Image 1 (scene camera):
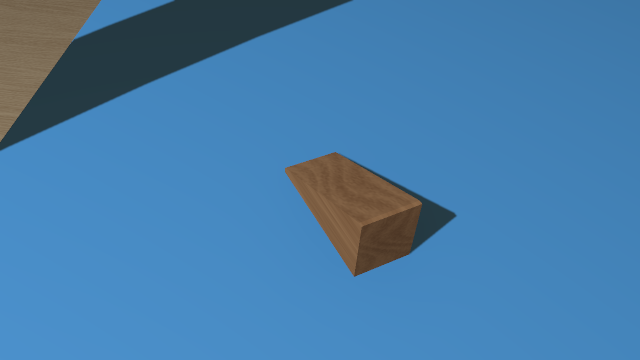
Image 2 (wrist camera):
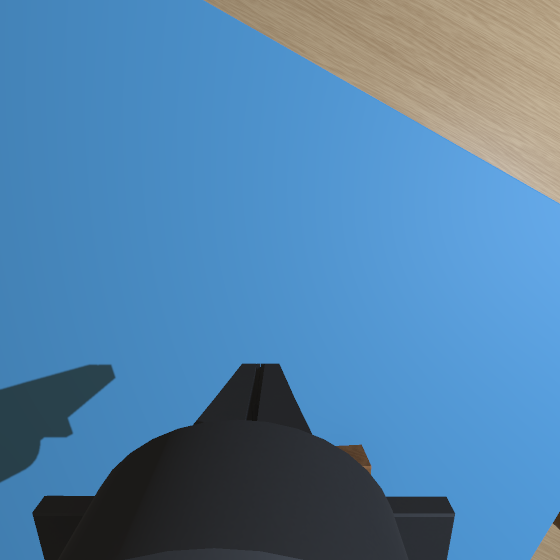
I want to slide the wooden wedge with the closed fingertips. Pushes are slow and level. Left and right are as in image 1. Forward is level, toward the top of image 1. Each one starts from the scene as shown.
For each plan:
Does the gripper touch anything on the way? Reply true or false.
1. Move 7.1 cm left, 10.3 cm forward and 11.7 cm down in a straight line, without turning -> false
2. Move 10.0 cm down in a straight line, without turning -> false
